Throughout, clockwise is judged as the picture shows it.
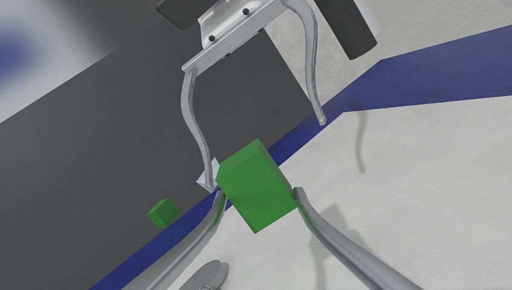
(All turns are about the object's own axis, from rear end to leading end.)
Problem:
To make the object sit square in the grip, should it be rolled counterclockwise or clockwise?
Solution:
Clockwise
